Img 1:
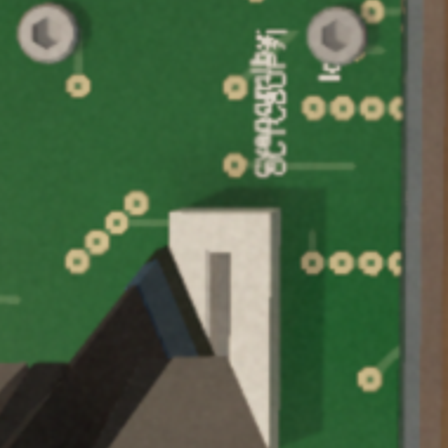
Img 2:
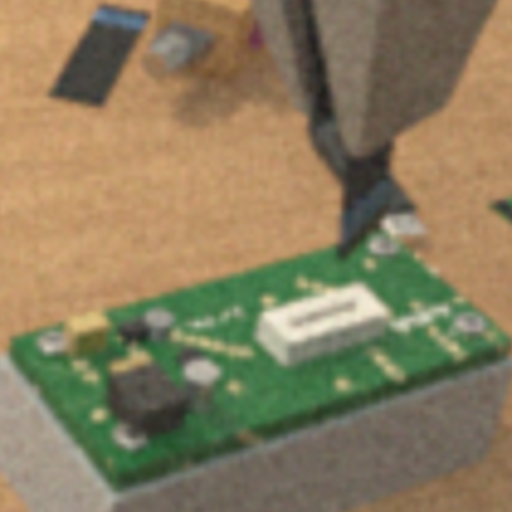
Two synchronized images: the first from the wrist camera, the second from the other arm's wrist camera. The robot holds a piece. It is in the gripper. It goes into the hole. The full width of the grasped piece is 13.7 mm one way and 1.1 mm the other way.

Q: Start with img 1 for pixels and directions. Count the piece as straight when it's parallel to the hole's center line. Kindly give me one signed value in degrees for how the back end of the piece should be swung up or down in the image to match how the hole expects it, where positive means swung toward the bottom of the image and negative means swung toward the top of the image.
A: -10°
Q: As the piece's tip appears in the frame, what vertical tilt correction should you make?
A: Tip tilted down
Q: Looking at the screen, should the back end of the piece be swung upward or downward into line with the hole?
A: upward
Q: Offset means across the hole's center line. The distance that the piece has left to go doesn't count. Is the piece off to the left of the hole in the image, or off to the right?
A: It's off to the right.
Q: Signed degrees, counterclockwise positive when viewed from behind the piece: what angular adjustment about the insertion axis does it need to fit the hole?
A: -20
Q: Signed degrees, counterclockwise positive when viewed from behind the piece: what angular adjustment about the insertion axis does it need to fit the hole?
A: -20
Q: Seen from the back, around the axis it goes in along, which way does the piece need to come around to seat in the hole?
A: Clockwise
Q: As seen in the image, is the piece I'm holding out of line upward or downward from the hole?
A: upward
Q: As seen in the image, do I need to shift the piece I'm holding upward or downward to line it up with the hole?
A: downward
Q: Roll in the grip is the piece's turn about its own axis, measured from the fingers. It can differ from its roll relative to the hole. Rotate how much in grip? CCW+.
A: -18°
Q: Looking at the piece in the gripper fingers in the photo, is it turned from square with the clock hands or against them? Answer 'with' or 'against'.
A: against
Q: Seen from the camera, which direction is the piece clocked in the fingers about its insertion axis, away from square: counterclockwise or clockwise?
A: counterclockwise
